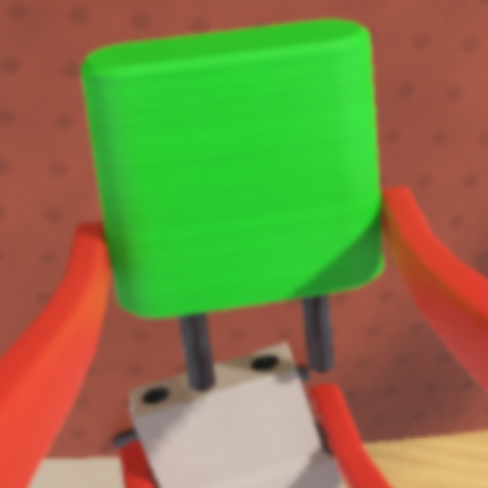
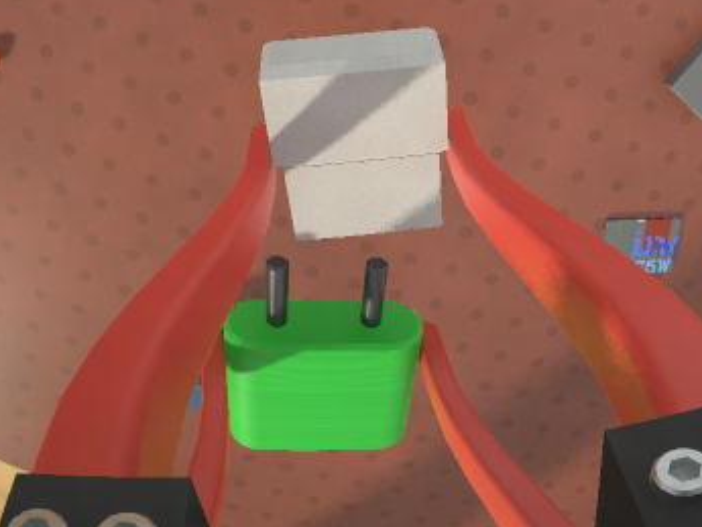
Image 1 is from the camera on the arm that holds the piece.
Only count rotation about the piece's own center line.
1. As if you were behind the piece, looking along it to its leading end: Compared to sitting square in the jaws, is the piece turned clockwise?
No
